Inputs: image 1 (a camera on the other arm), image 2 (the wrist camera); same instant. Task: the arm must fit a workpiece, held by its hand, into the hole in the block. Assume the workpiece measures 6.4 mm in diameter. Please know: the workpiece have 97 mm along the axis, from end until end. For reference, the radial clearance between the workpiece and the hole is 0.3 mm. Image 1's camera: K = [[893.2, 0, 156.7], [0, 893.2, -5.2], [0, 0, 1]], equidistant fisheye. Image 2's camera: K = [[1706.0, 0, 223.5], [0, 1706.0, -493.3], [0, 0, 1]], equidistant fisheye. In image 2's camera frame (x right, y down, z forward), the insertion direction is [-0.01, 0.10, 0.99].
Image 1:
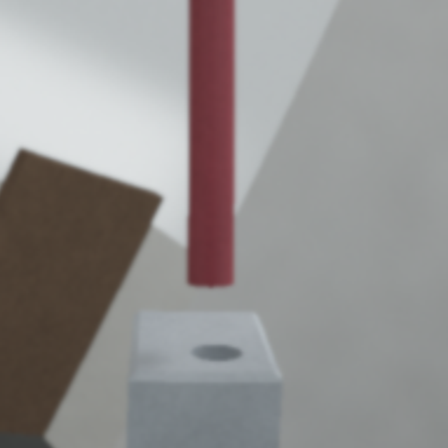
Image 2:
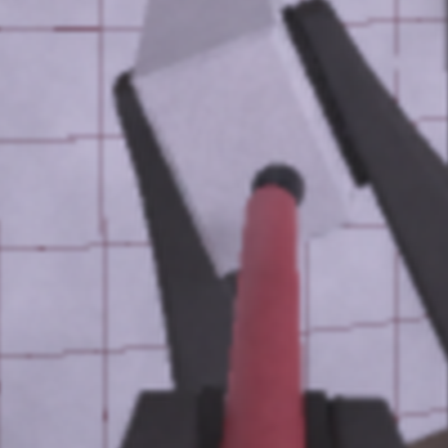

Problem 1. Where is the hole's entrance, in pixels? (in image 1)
[216, 352]
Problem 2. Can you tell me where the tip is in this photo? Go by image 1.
[210, 283]
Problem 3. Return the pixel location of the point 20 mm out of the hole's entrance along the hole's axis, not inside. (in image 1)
[221, 210]
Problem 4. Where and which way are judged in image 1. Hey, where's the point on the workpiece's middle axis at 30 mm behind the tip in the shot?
[211, 61]
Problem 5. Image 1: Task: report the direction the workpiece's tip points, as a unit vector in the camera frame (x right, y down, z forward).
[-0.01, 0.99, -0.12]
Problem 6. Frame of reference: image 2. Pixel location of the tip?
[270, 211]
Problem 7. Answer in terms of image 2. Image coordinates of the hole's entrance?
[278, 189]
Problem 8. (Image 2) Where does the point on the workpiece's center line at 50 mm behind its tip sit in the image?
[266, 340]
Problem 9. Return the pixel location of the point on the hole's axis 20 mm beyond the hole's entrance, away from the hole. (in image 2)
[285, 237]
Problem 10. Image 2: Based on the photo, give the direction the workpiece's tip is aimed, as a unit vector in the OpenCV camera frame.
[0.03, 0.16, 0.99]
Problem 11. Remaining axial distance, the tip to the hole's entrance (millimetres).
9.8 mm
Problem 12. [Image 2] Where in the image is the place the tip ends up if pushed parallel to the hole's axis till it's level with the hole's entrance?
[268, 188]
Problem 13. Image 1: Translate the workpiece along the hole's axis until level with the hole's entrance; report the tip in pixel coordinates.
[207, 351]
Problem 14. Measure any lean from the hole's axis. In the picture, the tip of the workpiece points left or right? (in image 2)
right
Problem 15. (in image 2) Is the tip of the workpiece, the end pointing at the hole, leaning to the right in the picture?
Yes
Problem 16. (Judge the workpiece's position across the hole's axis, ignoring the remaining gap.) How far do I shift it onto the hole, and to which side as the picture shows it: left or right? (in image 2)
1.3 mm to the right
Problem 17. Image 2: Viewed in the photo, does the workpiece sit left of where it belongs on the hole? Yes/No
Yes
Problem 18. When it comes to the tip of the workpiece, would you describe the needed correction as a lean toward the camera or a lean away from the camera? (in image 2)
Toward
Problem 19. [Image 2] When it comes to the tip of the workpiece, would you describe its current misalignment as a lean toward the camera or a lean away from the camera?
Away
